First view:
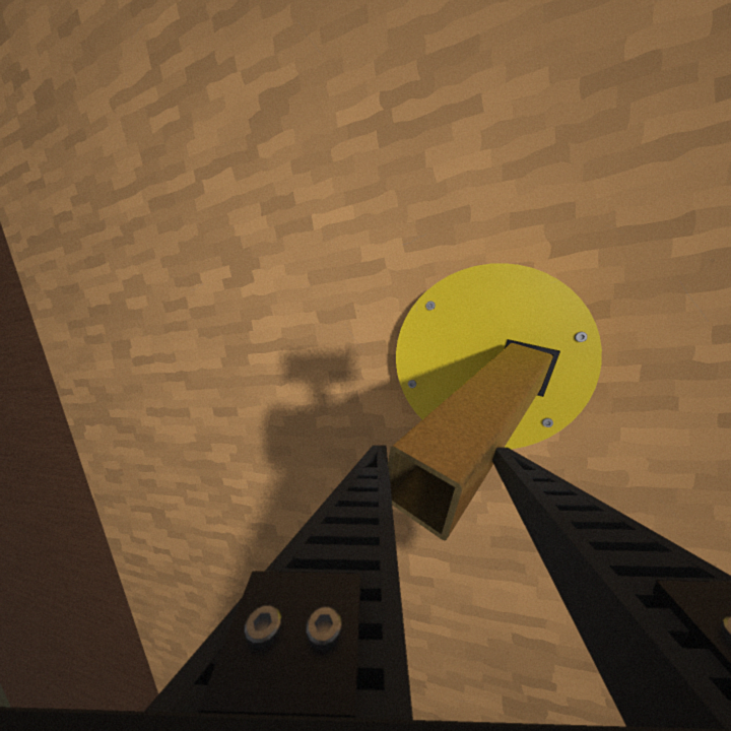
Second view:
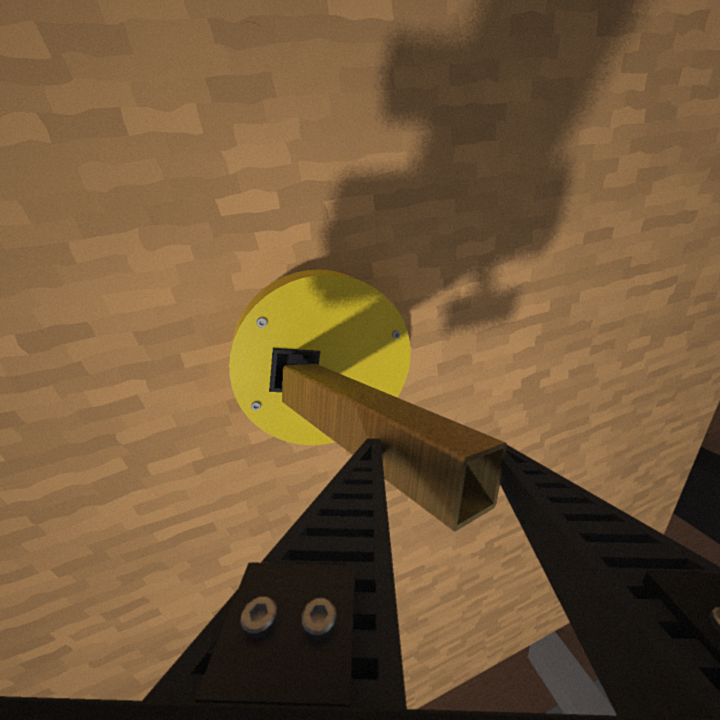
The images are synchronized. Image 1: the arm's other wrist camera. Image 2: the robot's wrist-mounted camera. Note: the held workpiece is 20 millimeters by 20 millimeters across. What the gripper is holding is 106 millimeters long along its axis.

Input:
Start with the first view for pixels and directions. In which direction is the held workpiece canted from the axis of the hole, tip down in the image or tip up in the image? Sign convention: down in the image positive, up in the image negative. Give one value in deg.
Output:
-7

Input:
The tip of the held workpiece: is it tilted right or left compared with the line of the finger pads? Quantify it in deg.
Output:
right, 38°

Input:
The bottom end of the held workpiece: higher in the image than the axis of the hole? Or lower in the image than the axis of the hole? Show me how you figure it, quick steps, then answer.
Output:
Tip at (524, 366), hole at (525, 368)
Gap along the axis ≈ 8.6 mm
Pushed straight in, it lands at (522, 363)
Its miss has a component of 5.2 px up in the image
Scale that way ≈ 1.86 px/mm
Offset = 5.2 / 1.86 = 2.8 mm
Final answer: higher

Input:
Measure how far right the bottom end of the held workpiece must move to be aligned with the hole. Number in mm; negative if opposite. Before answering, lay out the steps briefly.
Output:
Tip at (524, 366), hole at (525, 368)
Gap along the axis ≈ 8.6 mm
Pushed straight in, it lands at (522, 363)
Its miss has a component of 3.4 px left
Scale that way ≈ 2.11 px/mm
Offset = 3.4 / 2.11 = 1.6 mm
Final answer: 1.6

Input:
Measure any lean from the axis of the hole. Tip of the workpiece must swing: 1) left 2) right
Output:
1

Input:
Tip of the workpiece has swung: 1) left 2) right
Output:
2

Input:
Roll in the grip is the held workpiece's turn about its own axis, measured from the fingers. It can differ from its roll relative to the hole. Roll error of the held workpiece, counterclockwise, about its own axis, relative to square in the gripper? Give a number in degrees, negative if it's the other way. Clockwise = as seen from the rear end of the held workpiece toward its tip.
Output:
-6

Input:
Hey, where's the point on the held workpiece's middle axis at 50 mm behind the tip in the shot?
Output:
(491, 406)

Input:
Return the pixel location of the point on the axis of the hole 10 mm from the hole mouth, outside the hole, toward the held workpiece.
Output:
(528, 373)

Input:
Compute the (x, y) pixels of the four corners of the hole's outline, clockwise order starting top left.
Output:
(511, 344), (553, 354), (540, 391), (499, 381)

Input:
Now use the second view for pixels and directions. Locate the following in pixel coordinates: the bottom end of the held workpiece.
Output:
(300, 383)

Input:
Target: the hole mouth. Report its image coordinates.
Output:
(295, 372)

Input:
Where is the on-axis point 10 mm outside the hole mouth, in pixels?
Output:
(297, 379)

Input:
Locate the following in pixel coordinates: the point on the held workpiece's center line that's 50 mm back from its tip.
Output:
(355, 413)

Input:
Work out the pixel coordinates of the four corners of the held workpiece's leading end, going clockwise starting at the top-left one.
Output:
(283, 365), (318, 363), (316, 399), (281, 403)

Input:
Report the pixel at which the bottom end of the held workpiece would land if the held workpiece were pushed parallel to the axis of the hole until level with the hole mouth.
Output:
(298, 376)
